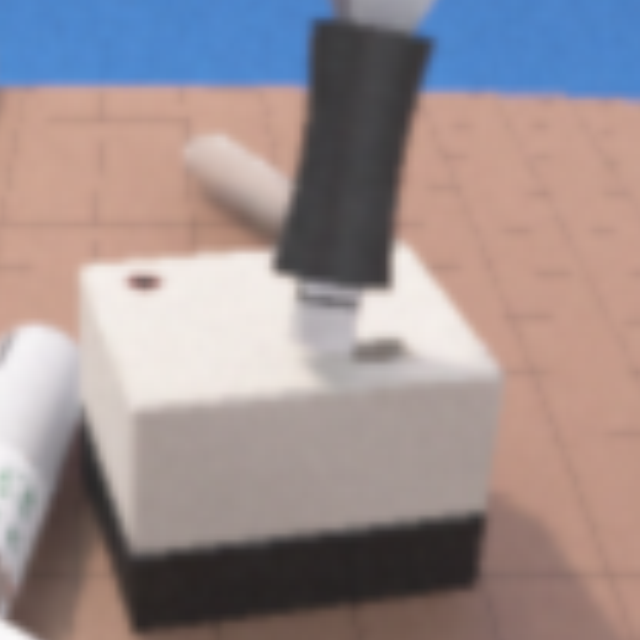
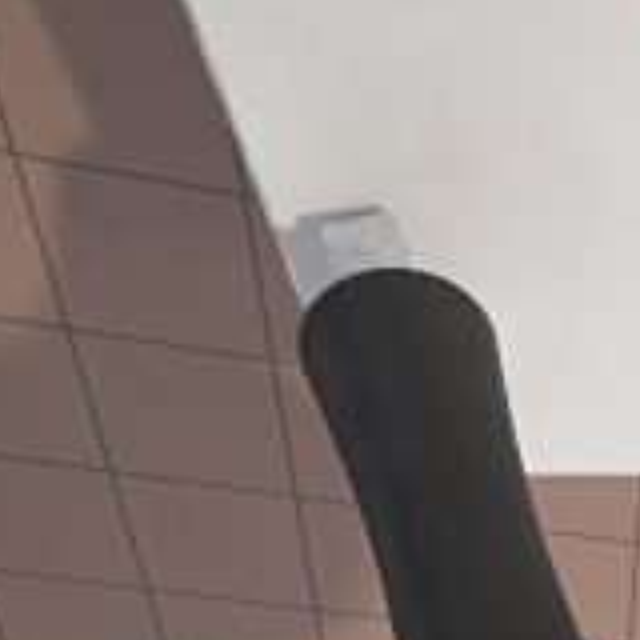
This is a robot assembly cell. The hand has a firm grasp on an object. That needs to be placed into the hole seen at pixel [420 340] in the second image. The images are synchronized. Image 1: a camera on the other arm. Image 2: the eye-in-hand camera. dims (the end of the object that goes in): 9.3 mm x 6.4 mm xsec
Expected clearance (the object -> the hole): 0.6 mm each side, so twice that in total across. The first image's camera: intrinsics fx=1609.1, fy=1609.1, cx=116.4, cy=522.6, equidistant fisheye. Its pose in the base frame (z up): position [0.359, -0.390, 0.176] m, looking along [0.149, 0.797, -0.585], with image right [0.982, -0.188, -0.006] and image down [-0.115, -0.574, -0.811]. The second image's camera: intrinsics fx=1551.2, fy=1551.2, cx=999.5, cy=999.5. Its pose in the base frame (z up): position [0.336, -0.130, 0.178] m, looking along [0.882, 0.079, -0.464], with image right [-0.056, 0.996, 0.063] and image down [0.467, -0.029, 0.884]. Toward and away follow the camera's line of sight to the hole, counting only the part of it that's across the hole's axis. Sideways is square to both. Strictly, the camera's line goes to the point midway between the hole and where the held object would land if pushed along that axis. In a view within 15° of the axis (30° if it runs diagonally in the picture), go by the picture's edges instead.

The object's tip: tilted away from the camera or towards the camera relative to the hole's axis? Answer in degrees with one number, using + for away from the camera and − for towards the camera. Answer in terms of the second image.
-5
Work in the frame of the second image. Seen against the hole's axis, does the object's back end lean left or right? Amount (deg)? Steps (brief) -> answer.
Tip at [371, 254]
30 mm back along its center line: [455, 531]
If it were straight, that would be at [325, 494]
The difference has a component of 135.4 px right
At about 12.91 px/mm, that's 135.4 / 12.91 = 10.5 mm
Its back end leans asin(10.5 / 30) = 20° that way, so its tip points left
So: 20° right
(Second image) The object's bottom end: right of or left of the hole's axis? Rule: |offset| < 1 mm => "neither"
Left
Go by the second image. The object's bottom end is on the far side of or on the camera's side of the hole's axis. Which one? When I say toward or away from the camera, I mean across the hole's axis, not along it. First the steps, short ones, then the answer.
The second image: tip at [371, 254], hole at [420, 340]
The first image: tip at [319, 346], hole at [380, 348]
Let g be the gap along the axis, d the offset away from the second image's camera, and s the offset to the right in the second image
s ≈ -5.5 mm
In the second image it looks -6.0 mm out along the axis: 0.66 g + 0.75 d + 0.02 s = -6.0
In the first image it looks -0.6 mm out along the axis: 0.87 g - 0.01 d + 0.49 s = -0.6
Solving: g = 2.3 mm, d = -9.9 mm
So: Camera's side
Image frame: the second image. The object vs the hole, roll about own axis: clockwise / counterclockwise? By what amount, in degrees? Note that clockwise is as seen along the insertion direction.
0°
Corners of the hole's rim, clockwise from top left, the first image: [343, 340], [402, 335], [417, 357], [357, 363]
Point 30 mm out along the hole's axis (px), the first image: [394, 182]
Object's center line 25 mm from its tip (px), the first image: [345, 195]
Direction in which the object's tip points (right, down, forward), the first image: [-0.15, 0.95, 0.28]
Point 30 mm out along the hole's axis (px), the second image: [383, 570]
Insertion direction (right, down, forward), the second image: [-0.06, -0.88, 0.46]
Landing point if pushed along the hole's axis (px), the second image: [374, 238]
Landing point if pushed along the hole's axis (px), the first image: [318, 358]
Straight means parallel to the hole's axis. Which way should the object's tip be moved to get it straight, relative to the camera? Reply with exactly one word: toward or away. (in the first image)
away
